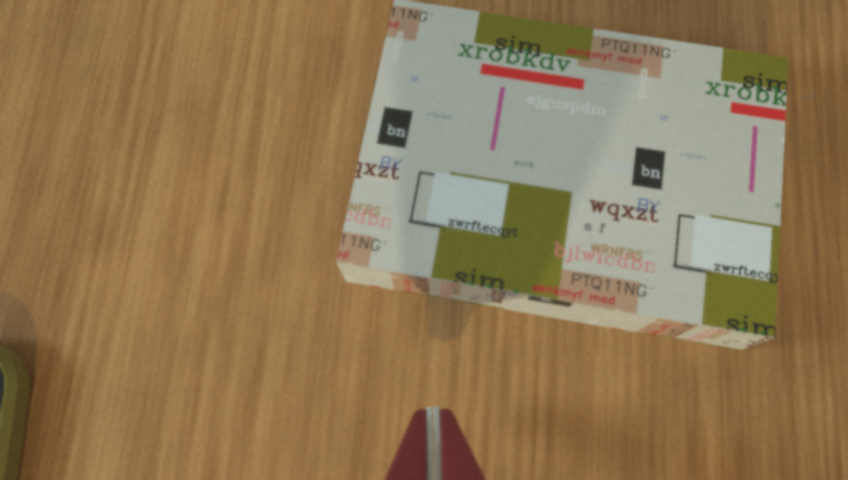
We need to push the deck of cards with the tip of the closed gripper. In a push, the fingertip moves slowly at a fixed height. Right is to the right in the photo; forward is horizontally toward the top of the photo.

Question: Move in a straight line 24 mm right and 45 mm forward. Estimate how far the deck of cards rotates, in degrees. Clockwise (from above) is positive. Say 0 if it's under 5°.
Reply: 0
